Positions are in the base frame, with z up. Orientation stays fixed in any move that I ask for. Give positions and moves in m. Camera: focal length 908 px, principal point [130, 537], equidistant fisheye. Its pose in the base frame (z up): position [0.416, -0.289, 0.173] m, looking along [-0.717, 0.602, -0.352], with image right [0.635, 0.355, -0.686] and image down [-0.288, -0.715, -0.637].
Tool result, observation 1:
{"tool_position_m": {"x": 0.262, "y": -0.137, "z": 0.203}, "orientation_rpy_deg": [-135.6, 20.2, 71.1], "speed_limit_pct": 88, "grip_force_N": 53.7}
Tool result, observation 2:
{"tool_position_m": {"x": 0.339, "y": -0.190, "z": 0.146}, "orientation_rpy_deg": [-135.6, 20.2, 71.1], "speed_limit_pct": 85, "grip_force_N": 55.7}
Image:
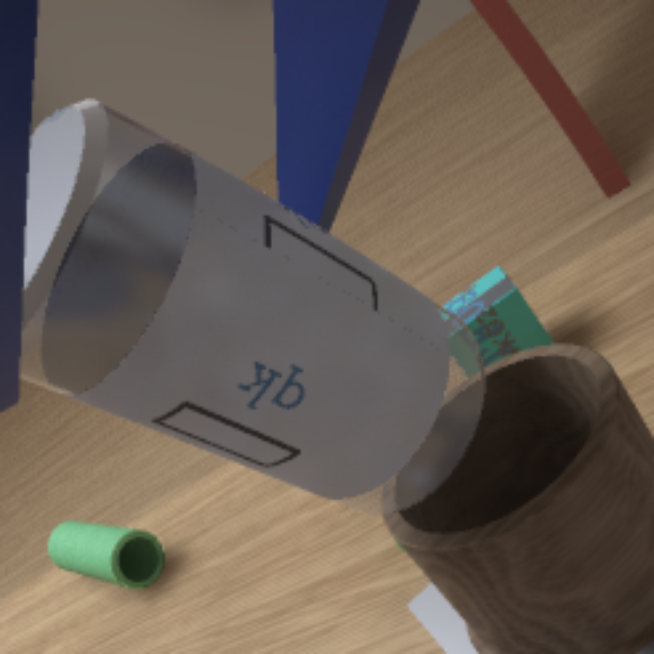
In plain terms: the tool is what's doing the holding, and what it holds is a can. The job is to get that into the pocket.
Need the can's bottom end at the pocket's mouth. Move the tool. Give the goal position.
{"x": 0.349, "y": -0.188, "z": 0.132}

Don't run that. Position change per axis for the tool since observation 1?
{"x": 0.077, "y": -0.053, "z": -0.057}
